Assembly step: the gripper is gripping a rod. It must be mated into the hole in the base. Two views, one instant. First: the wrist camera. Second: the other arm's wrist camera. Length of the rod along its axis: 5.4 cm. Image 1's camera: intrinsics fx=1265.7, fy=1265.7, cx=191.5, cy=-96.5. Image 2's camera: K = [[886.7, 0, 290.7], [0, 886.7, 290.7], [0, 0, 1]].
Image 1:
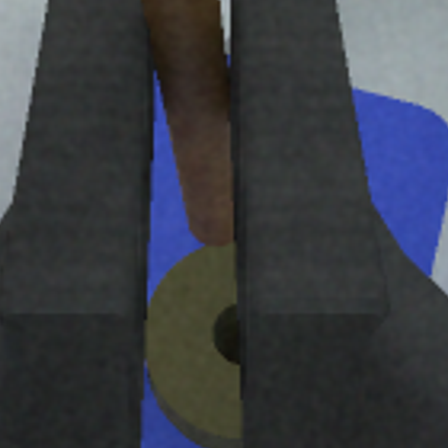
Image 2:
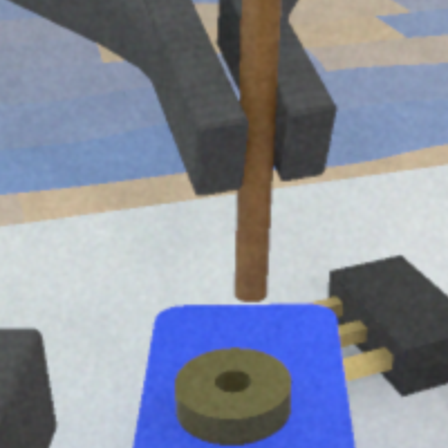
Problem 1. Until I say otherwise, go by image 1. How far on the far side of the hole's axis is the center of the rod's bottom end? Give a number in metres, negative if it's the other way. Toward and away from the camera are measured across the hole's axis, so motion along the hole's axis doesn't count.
0.0030
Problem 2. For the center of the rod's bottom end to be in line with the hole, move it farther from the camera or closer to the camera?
closer
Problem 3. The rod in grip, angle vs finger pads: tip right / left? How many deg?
4.9° right
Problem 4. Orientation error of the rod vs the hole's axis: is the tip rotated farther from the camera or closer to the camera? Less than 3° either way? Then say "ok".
ok
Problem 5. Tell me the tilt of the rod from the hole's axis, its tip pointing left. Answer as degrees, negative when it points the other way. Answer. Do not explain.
-3.1
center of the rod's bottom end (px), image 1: (217, 218)
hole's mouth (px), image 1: (244, 333)
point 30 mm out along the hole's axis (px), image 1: (244, 181)
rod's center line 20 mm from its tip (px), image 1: (196, 97)
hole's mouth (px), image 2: (233, 381)
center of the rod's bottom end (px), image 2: (250, 294)
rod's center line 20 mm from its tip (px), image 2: (255, 165)
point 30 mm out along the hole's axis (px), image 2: (227, 209)
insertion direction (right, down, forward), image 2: [-0.01, 0.85, 0.52]
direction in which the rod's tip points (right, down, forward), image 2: [-0.05, 0.87, 0.49]
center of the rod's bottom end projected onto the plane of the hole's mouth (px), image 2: (252, 389)
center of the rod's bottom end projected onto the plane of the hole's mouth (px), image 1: (219, 301)
